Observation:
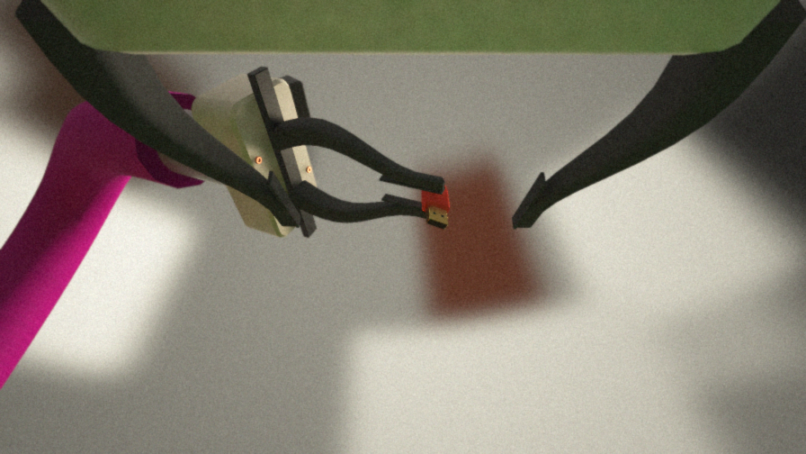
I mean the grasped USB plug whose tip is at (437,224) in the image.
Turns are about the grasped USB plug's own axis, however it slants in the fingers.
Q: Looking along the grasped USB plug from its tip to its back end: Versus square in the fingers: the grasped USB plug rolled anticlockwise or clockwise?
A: Clockwise

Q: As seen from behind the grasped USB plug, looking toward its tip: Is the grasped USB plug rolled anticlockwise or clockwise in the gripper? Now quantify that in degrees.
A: Anticlockwise, 29°

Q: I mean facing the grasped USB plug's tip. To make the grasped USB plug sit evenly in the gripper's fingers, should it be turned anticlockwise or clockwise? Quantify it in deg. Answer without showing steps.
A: Anticlockwise, 29°

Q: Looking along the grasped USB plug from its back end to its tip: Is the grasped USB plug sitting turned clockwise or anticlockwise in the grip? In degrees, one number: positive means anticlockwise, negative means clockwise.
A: 29
